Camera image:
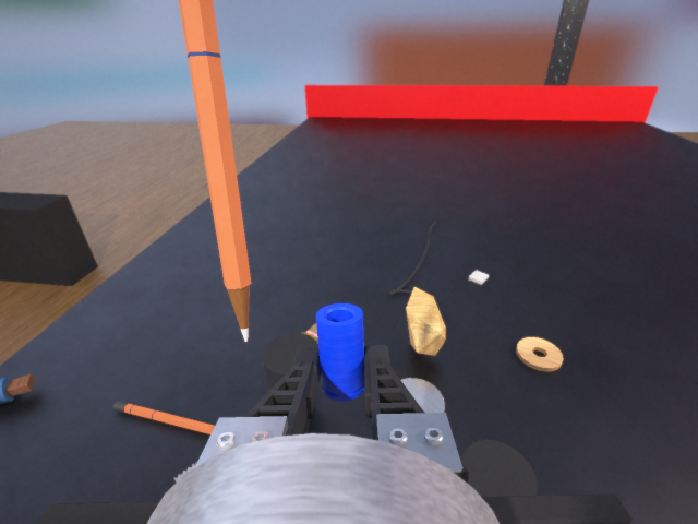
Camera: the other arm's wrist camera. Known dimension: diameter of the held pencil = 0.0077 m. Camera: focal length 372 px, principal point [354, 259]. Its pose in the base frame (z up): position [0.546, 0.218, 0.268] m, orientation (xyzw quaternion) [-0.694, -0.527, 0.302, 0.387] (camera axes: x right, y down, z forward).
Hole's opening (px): [339, 314]
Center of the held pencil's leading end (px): [246, 340]
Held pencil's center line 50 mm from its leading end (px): [220, 169]
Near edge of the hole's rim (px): [341, 320]
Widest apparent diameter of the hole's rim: 27 px
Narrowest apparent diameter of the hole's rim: 13 px
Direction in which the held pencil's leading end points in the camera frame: [0.03, 0.94, 0.33]
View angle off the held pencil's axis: 60°
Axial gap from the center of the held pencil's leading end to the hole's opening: 3.0 mm
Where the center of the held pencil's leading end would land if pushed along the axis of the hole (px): [247, 349]
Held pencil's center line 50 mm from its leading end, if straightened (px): [219, 169]

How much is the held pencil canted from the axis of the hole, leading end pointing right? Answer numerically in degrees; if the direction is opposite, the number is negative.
0

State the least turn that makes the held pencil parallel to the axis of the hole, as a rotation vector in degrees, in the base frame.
[0, 0, 0]

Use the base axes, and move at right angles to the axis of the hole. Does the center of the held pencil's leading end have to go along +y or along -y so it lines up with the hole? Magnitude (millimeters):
+y, 31.2 mm

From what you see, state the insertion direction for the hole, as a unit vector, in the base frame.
[0.20, -0.02, -0.98]

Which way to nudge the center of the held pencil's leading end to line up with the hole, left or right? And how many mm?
Right, 30.4 mm

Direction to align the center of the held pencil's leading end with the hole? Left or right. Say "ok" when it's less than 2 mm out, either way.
Right

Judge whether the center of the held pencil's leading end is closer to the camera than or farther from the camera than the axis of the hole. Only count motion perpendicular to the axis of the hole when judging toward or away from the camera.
Closer

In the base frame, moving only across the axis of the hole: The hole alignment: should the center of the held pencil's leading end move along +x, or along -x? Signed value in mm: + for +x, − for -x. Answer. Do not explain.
-12.4
